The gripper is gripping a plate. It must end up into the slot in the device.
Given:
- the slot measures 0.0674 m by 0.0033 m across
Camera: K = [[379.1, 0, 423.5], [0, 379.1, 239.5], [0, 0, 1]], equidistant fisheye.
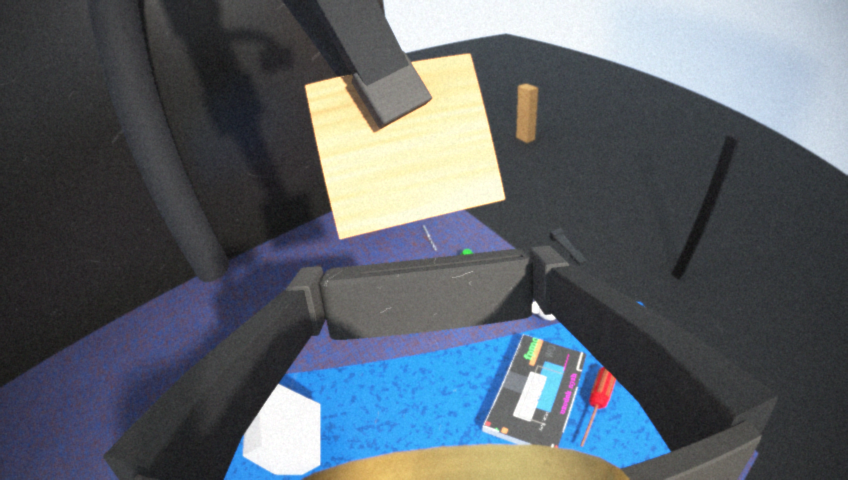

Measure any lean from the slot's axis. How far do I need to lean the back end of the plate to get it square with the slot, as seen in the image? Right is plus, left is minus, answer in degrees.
8°
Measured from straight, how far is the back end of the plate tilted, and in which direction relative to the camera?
6°, away from the camera
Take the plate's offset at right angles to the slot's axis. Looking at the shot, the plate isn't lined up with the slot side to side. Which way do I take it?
Right
